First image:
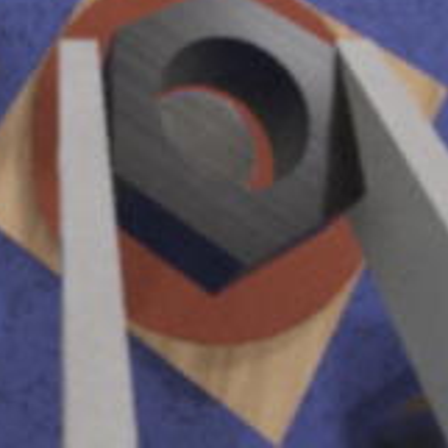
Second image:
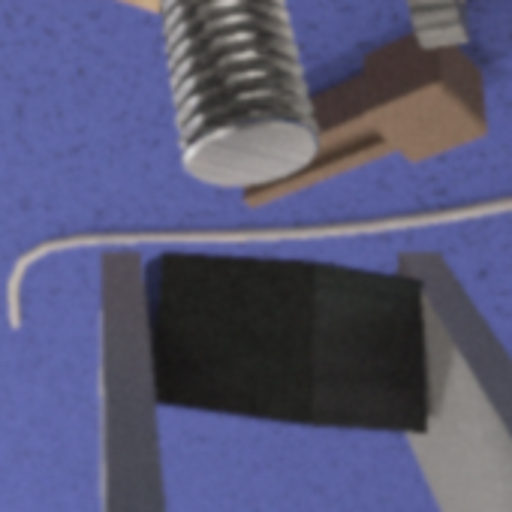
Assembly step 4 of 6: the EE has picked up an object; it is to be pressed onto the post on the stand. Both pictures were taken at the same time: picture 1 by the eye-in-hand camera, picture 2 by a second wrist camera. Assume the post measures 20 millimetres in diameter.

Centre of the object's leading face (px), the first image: [204, 153]
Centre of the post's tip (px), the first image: [195, 152]
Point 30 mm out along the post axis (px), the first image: [211, 140]
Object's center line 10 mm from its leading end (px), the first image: [221, 128]
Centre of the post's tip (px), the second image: [251, 157]
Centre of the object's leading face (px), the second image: [275, 269]
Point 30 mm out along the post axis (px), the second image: [296, 381]
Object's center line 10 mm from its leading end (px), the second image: [272, 351]
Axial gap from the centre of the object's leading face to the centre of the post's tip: 16 mm
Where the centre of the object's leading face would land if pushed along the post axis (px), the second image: [252, 155]
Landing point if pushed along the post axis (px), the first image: [196, 158]
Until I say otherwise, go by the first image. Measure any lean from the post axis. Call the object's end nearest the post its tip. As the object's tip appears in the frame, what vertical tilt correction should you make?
Tip tilted up
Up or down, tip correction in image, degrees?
Up 16°
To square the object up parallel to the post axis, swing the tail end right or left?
Left
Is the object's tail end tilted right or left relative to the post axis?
Right
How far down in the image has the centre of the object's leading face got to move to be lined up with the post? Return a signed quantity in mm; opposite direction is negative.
-1
